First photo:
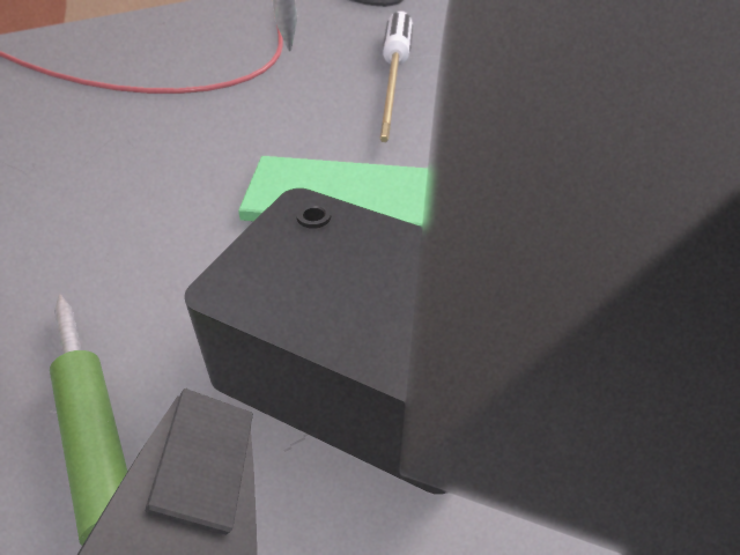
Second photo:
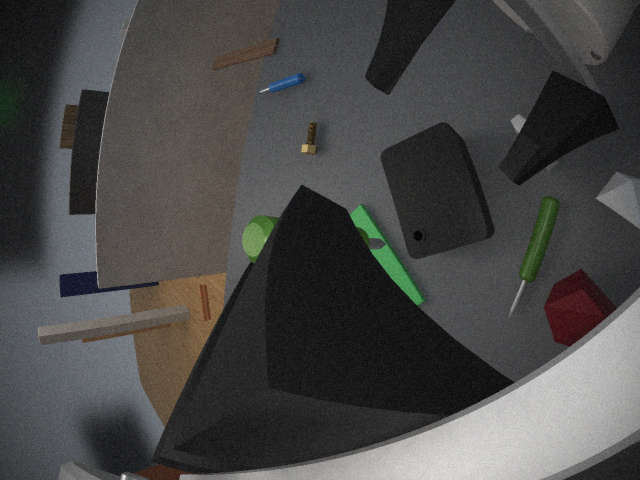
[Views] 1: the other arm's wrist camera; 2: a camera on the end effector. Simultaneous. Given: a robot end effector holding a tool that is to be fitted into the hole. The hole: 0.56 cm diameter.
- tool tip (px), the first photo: (289, 50)
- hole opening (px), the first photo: (313, 213)
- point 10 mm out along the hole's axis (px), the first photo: (311, 182)
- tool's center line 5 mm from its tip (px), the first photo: (287, 27)
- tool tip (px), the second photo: (385, 244)
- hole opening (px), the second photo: (417, 235)
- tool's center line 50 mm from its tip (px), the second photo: (321, 242)
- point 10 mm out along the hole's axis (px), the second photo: (411, 236)
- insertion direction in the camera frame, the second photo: [0.65, -0.05, 0.75]
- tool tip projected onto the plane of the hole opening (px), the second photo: (420, 239)
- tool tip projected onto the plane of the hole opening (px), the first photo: (303, 212)
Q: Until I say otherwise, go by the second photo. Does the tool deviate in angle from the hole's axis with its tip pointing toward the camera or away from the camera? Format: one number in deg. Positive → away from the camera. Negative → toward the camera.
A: 6
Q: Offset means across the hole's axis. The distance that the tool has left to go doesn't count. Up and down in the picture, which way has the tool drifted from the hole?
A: Down
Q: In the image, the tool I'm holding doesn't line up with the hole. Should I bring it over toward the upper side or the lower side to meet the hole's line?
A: upper
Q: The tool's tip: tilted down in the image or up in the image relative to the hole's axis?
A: down
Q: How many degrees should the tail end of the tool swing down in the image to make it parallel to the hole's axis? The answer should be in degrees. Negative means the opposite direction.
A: 4
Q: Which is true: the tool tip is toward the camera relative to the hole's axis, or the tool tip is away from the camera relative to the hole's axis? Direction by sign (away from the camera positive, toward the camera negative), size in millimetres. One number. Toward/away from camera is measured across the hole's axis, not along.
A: -1.4
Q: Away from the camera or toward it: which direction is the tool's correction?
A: Away from the camera.
